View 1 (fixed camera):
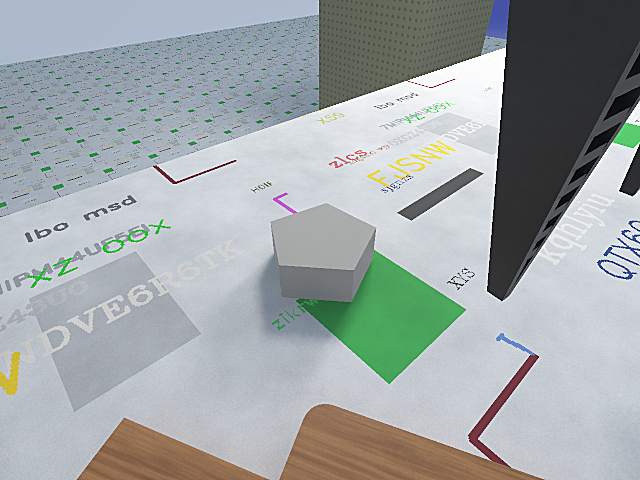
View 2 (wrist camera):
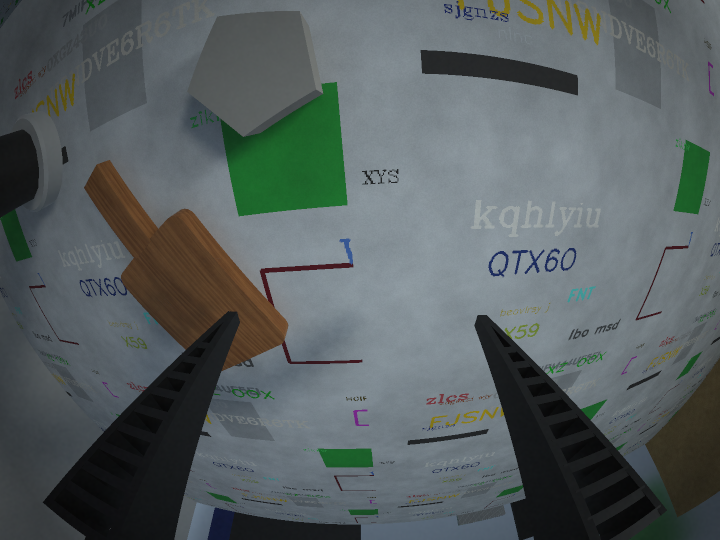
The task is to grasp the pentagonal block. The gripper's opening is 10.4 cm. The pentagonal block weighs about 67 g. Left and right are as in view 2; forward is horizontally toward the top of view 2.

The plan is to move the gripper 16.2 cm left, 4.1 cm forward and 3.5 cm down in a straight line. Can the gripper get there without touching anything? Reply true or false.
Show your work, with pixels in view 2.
Path of the gripper's tip: [357, 321] to [101, 219]
Height above the table: 6.9 cm to 3.4 cm
Nothing is in the way.
Answer: true
